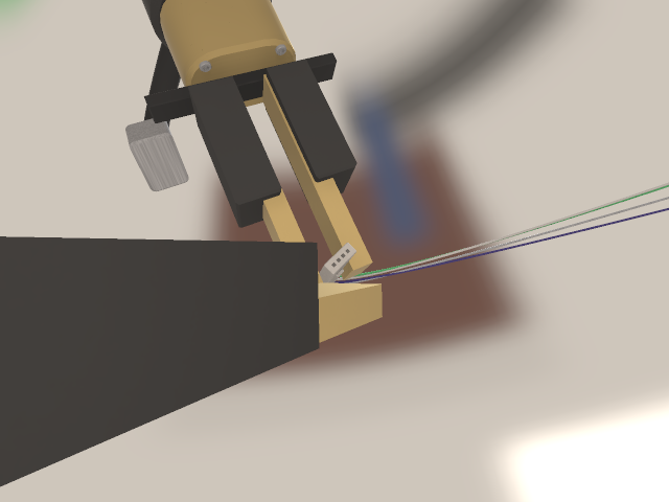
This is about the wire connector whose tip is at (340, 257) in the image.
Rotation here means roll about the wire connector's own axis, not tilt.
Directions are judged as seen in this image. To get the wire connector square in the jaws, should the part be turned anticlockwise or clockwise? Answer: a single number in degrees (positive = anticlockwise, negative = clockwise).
-22
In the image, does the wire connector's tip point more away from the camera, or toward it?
Toward
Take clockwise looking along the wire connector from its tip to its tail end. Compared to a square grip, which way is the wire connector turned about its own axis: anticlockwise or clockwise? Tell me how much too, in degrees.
22 degrees anticlockwise
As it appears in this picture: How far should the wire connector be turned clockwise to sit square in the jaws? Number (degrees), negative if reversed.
22
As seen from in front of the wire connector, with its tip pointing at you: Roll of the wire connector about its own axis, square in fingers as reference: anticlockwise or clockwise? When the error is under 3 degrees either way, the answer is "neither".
Anticlockwise
